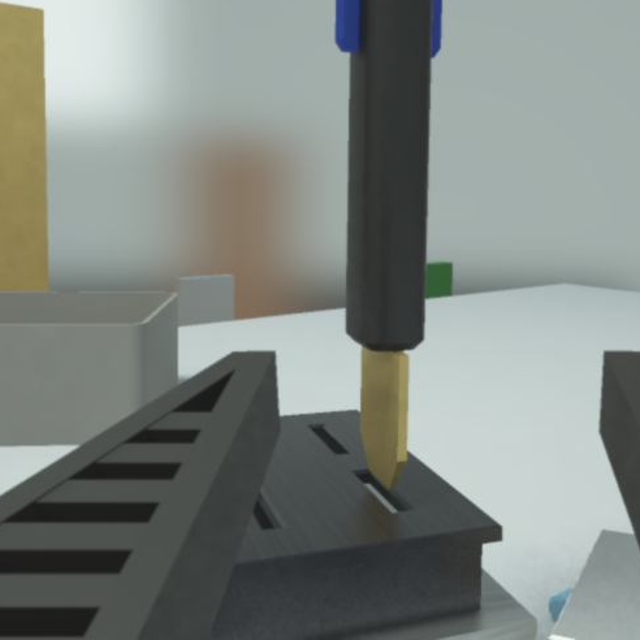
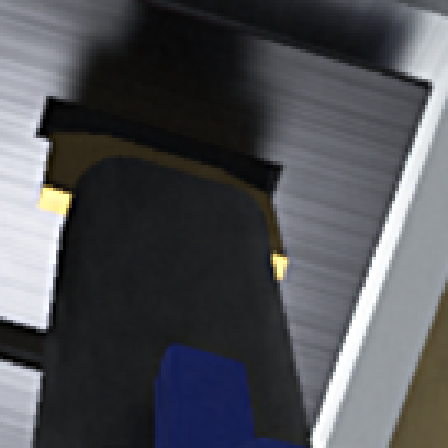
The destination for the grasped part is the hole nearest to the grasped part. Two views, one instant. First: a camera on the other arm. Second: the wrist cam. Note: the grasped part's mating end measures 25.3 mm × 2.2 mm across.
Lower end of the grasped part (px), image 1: (381, 478)
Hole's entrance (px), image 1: (381, 489)
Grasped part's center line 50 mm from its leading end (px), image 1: (385, 256)
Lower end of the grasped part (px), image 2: (159, 156)
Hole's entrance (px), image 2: (159, 151)
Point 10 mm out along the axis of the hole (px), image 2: (160, 173)
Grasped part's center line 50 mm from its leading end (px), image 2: (164, 295)
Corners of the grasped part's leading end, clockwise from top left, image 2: (103, 134), (218, 168), (215, 177), (100, 143)
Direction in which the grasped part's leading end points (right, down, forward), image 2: [-0.01, -0.22, 0.97]
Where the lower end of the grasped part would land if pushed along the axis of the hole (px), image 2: (159, 151)
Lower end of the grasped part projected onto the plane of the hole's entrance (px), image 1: (381, 489)

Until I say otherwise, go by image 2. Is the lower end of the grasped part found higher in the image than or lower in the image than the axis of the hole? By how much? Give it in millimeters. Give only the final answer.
0.0 mm

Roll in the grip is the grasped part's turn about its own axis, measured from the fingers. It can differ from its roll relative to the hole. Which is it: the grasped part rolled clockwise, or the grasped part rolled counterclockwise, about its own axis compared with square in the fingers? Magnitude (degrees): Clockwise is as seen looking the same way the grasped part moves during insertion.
0°

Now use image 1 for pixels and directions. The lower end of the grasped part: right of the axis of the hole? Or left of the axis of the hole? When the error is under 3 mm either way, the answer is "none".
none
